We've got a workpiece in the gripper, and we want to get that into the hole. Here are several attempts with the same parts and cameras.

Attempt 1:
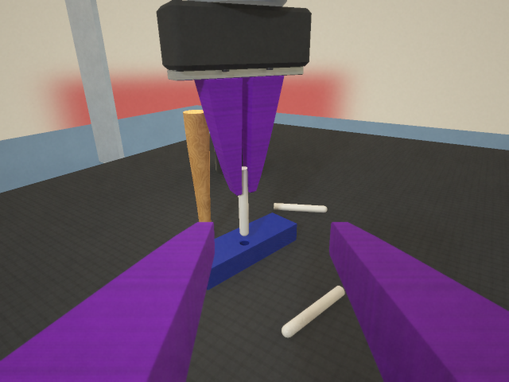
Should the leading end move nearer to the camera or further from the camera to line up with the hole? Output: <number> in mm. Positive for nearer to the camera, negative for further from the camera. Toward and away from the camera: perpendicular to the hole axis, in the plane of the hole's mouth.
0

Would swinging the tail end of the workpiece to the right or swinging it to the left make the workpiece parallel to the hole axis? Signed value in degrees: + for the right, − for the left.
0.0
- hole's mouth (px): (244, 242)

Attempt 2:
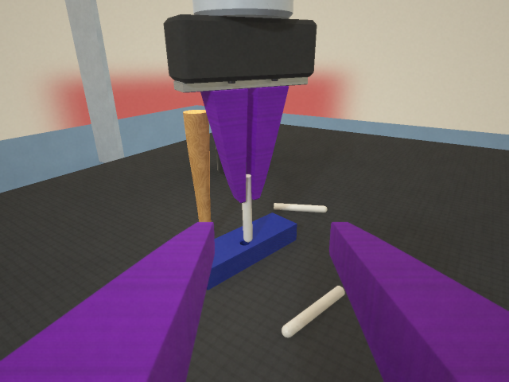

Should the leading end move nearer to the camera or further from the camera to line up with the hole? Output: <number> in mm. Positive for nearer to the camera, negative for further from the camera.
1

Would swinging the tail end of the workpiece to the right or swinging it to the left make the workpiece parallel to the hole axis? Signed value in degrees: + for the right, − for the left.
0.3
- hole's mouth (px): (244, 242)

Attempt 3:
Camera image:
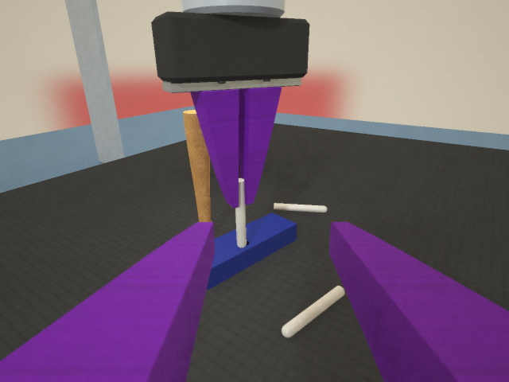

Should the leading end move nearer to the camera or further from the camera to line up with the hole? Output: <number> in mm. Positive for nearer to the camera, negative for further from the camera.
-8

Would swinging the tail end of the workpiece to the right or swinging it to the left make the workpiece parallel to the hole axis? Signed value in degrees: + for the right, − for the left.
0.2
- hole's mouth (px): (244, 242)

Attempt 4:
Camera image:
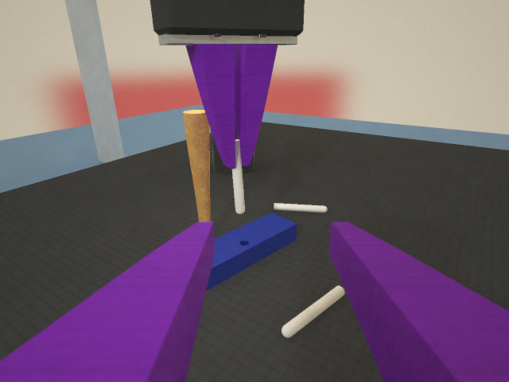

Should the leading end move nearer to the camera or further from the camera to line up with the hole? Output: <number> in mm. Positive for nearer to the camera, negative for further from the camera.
0

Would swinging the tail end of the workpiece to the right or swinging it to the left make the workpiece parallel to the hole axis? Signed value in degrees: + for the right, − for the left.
2.5
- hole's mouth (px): (244, 242)

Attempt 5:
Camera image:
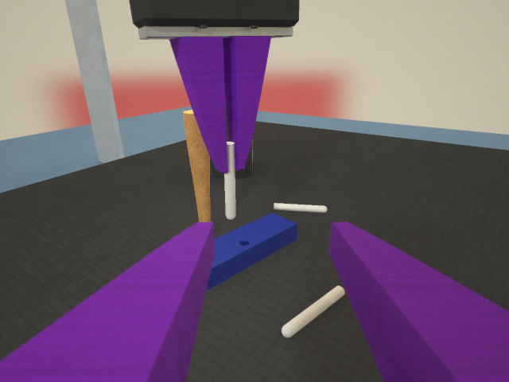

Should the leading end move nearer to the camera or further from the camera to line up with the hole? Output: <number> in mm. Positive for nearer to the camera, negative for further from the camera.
-15

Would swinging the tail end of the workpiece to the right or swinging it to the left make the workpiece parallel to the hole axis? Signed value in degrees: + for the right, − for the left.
-1.2
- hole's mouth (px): (244, 242)

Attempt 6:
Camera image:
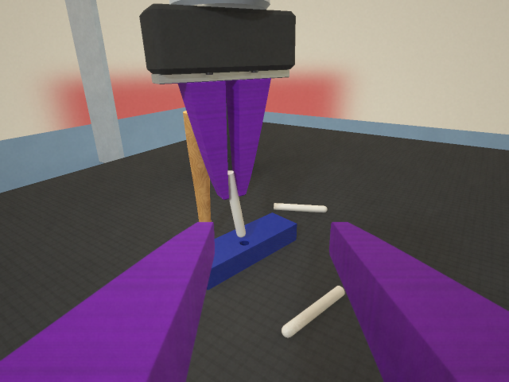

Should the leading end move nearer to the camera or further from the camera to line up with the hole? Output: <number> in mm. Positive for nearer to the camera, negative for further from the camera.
1

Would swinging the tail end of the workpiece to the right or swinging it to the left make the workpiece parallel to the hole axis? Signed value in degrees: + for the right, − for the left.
8.1
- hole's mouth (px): (244, 242)

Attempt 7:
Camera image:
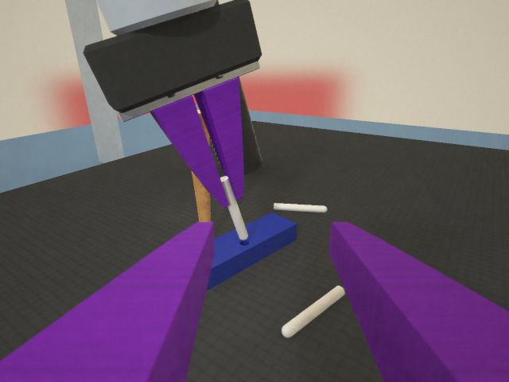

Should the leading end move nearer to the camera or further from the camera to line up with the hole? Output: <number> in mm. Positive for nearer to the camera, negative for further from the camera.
-2

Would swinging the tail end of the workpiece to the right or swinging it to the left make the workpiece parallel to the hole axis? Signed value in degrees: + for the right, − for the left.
14.2
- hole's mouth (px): (244, 242)

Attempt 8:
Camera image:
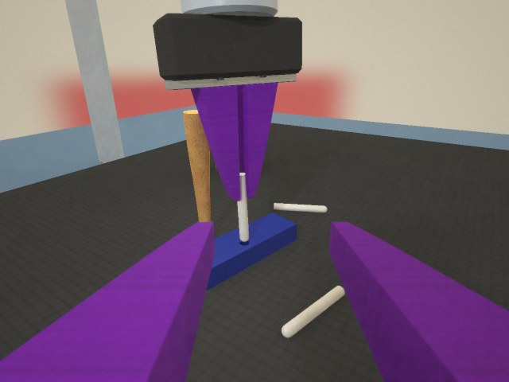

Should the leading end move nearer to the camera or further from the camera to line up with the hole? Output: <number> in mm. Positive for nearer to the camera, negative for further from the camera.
0

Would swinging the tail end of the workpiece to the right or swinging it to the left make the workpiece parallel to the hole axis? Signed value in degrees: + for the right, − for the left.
1.7
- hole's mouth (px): (244, 242)
